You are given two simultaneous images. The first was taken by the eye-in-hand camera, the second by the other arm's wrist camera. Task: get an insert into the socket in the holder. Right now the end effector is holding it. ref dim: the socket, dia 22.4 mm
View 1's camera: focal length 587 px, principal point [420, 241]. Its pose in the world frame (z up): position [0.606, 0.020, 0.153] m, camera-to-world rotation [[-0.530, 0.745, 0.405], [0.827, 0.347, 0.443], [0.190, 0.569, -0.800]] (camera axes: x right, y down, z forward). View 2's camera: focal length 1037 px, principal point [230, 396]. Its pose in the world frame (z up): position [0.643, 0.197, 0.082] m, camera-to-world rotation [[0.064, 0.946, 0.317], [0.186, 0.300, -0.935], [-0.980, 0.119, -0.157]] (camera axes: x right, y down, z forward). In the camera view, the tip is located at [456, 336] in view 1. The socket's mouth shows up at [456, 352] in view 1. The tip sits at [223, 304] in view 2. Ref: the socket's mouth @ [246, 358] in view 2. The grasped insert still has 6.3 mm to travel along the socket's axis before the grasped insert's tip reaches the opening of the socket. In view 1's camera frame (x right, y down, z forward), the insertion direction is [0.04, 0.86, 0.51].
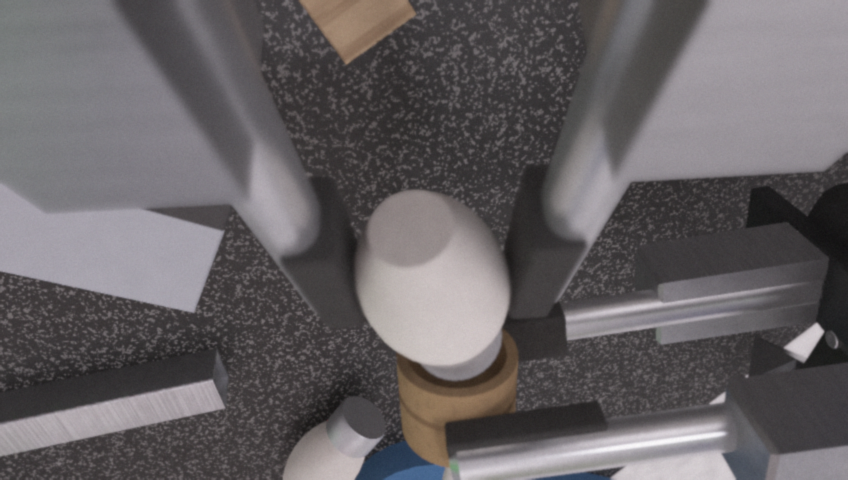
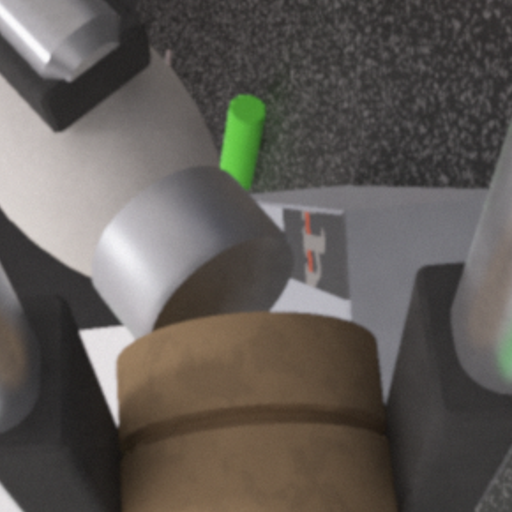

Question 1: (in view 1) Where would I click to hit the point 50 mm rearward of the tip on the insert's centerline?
[410, 229]
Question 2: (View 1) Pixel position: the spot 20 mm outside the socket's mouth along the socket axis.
[455, 278]
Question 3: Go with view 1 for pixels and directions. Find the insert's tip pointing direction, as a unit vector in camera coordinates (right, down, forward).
[0.18, 0.45, 0.88]
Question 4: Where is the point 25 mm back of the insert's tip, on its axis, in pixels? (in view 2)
[101, 157]
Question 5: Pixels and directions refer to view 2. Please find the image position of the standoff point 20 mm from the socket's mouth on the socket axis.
[232, 186]
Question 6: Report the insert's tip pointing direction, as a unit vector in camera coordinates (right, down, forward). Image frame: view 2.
[0.57, 0.72, -0.40]
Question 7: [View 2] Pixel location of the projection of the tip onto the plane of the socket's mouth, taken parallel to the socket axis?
[227, 360]
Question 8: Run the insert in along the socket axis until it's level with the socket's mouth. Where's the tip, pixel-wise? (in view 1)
[456, 358]
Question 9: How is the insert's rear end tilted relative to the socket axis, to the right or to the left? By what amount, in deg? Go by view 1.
left, 7°
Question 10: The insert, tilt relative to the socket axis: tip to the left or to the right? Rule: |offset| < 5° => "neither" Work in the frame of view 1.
right
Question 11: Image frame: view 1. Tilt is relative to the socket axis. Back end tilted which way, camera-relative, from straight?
Toward the camera.
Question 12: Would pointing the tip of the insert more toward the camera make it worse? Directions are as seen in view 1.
No
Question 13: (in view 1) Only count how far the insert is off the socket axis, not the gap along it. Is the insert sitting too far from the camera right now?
No
